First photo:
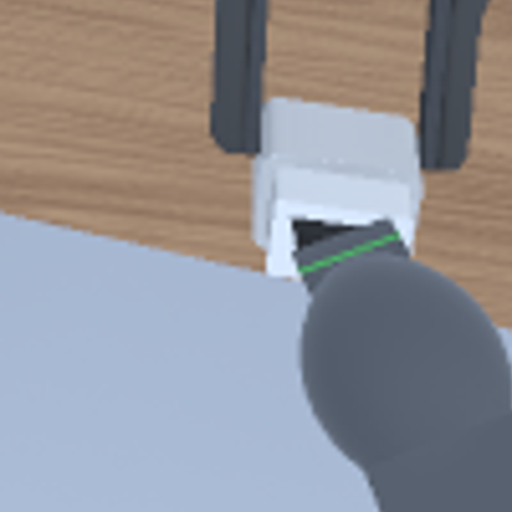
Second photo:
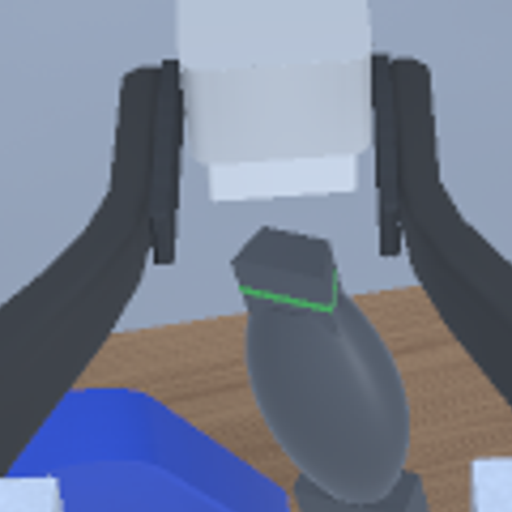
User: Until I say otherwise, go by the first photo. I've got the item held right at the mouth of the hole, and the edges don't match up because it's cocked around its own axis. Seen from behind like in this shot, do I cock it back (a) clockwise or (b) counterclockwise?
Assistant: a

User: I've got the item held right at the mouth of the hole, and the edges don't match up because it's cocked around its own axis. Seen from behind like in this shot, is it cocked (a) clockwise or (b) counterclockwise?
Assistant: b

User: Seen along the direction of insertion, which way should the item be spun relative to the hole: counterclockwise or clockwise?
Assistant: It should be spun clockwise.

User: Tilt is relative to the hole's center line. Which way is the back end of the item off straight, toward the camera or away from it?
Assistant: Toward the camera, by 4.2°.

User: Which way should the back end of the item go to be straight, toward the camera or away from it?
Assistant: Away from the camera, by 4.2°.

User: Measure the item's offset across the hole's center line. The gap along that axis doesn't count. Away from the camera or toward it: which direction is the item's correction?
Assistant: Away from the camera.

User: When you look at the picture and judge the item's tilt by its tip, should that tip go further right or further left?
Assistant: The tip should go further right.

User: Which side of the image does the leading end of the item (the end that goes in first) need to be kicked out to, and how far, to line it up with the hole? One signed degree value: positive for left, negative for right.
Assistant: -9.7°

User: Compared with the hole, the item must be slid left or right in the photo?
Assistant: Left

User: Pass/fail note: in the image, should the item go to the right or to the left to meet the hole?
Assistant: To the left

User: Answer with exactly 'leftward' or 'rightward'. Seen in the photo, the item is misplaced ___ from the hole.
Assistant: rightward
